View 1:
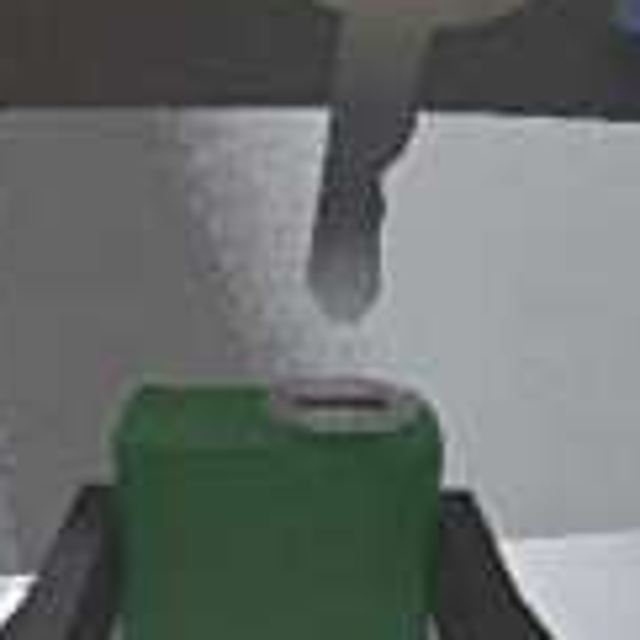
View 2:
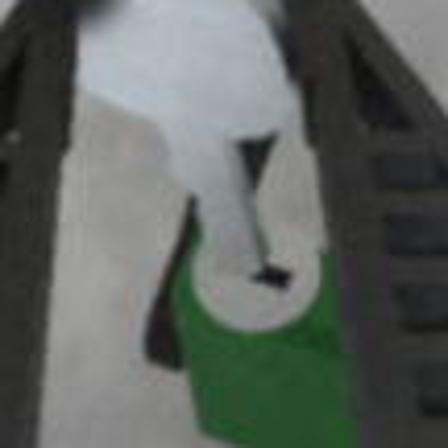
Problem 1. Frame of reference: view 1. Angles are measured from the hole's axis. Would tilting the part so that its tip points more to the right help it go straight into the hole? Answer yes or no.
yes
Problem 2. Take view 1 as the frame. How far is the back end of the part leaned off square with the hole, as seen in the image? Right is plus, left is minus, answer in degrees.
6.5°
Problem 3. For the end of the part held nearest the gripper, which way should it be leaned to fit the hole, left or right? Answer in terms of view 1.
left
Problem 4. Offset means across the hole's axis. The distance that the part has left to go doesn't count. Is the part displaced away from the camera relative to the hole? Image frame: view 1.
Yes
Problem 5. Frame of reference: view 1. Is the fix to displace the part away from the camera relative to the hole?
No
